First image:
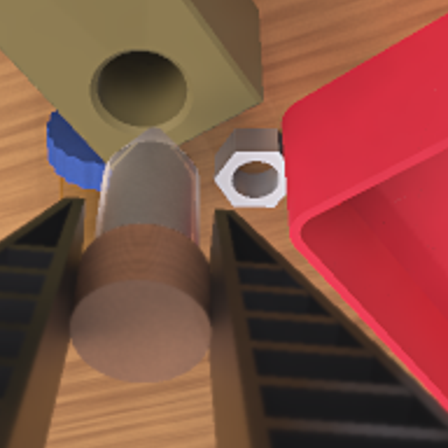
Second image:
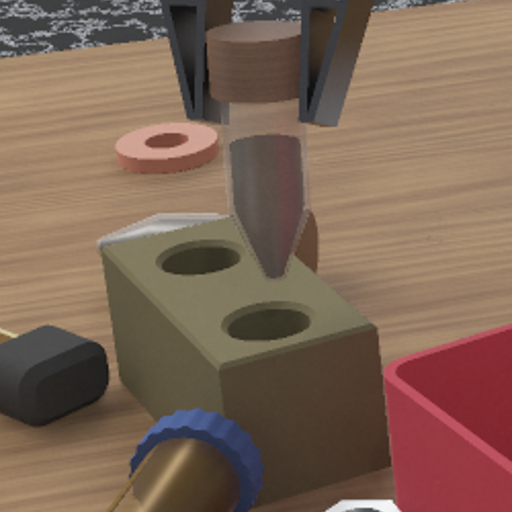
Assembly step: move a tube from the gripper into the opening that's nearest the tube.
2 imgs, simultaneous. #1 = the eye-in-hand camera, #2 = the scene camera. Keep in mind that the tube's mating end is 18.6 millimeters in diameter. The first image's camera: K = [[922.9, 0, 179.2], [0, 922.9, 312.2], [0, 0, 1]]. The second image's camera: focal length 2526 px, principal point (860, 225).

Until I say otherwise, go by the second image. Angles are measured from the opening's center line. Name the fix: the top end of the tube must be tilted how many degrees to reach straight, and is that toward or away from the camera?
6 degrees toward the camera

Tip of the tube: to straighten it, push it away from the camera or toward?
Away

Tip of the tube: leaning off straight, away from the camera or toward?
Toward

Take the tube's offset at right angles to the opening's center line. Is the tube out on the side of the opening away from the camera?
No

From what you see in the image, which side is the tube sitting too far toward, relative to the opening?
The right

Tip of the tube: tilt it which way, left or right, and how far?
2° to the right
